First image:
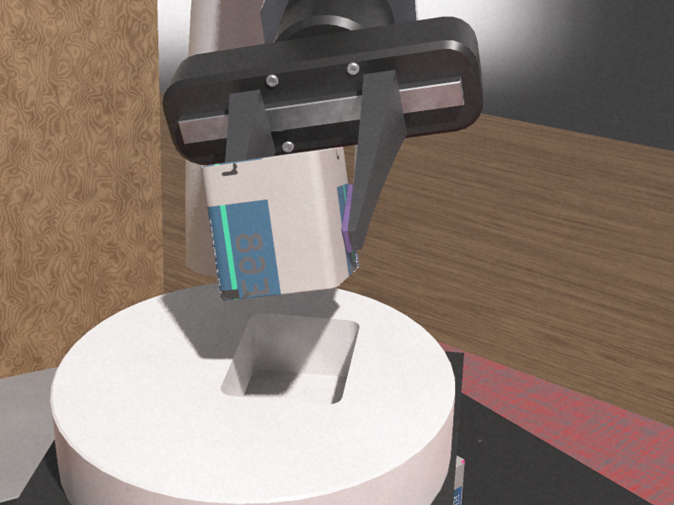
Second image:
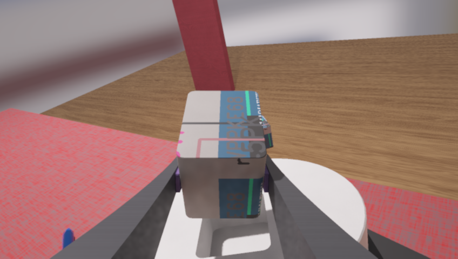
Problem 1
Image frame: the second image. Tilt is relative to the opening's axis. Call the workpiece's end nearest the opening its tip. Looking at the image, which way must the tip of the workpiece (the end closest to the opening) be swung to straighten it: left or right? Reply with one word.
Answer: right

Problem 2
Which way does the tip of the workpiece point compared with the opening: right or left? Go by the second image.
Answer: Left

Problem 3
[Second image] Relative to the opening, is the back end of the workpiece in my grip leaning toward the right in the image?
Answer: Yes

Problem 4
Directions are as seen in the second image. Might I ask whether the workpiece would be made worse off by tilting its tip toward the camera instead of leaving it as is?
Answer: No

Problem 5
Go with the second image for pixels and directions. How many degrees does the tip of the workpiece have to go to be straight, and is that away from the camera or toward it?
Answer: 21°, toward the camera
